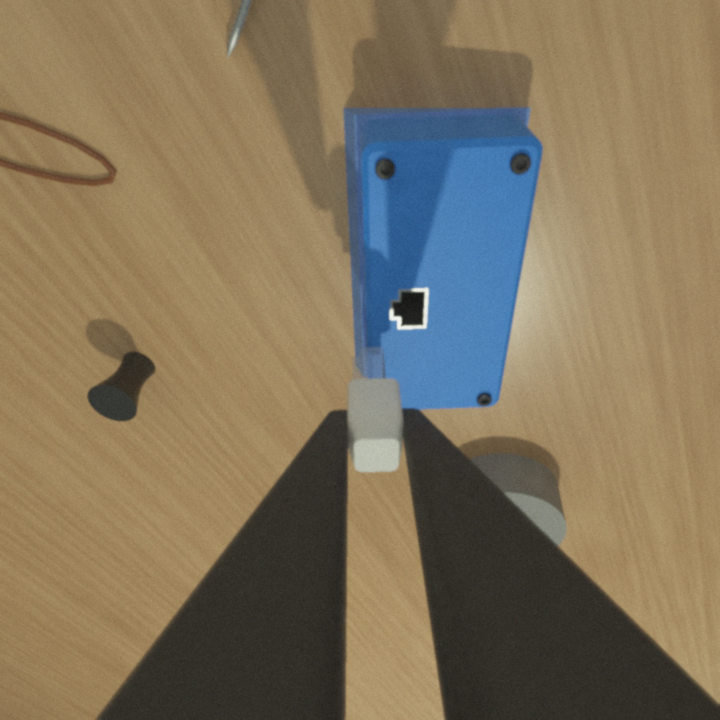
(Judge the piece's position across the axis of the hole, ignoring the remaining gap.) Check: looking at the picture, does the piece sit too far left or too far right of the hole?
Too far left

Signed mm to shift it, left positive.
-13 mm

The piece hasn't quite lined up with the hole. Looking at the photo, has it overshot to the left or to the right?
It has overshot to the left.

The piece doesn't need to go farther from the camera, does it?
No, it doesn't.

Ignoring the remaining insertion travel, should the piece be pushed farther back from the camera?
No.

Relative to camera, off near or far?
Far
